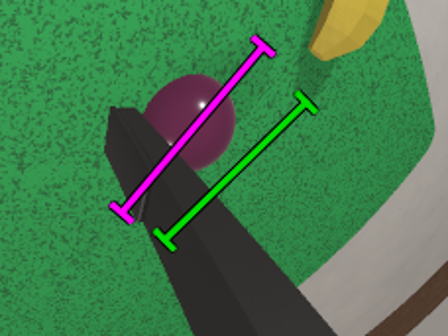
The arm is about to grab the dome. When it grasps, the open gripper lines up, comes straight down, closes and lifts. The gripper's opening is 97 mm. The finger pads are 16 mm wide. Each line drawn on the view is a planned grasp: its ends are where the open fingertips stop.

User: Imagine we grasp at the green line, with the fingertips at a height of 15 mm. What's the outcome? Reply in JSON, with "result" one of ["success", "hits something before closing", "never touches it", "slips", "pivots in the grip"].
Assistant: {"result": "never touches it"}
